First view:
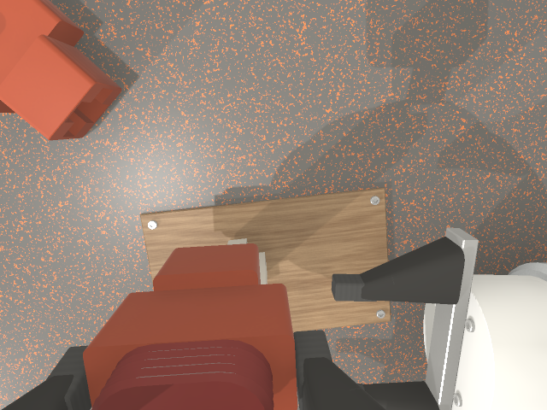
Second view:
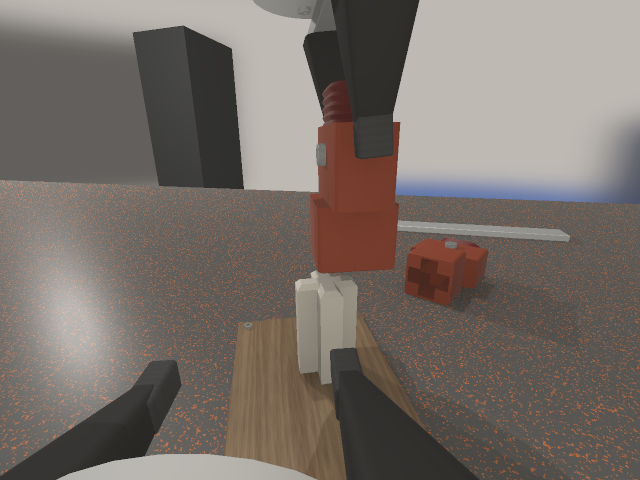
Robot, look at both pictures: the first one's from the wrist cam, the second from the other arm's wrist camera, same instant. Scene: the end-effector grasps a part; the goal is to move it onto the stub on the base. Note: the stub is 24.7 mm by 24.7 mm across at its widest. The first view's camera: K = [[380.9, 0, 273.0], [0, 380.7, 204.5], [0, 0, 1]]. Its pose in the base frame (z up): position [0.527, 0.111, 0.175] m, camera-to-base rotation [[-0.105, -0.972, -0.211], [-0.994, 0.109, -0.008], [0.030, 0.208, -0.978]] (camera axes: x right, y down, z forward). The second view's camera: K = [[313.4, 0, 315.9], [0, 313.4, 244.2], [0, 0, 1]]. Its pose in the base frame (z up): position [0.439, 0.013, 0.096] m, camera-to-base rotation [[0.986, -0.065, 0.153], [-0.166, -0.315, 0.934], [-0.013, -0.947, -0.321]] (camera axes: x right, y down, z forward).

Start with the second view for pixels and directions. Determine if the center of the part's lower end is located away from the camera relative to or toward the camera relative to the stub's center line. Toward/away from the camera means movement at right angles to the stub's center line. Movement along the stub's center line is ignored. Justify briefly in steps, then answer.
The second view: leading end at [349, 257], stub at [325, 279]
The first view: leading end at [218, 285], stub at [234, 302]
Let g be the gap along the axis, d the offset away from the second view's camera, and s the offset to the right in the second view
s ≈ 9.7 mm
In the second view it looks 9.3 mm out along the axis: 0.91 g + 0.42 d - 0.02 s = 9.3
In the first view it looks -6.6 mm across the axis (right is positive): -1.0 d - 0.03 s = -6.6
Solving: g = 7.5 mm, d = 6.3 mm
=> away
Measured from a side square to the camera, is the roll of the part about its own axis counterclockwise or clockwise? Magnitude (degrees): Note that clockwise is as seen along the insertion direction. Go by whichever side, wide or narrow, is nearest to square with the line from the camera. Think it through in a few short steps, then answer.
Across its leading end, its midline runs from [313, 259] to [383, 255]
Square to the camera, that would run from [313, 256] to [385, 258]
So it's rolled about 13° counterclockwise
=> counterclockwise, 13°
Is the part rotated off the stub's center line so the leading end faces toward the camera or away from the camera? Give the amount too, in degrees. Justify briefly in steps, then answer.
If it were straight, the part would be seen about 69° from end-on
It's seen about 69° from end-on
Its rear end leans 69 - 69 = 0°
=> 0°
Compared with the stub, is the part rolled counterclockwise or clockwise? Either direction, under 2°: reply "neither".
clockwise
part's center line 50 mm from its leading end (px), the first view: [194, 375]
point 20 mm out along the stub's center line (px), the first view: [230, 330]
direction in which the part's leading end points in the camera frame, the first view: [-0.03, -0.21, 0.98]
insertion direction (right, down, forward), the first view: [-0.03, -0.21, 0.98]
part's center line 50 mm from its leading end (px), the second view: [352, 131]
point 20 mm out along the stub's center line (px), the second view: [325, 233]
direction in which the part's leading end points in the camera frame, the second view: [0.01, 0.95, 0.32]
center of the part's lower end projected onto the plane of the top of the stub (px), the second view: [348, 273]
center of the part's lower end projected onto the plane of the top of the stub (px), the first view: [220, 277]
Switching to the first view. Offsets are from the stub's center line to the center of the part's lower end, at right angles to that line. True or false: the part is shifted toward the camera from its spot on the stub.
True
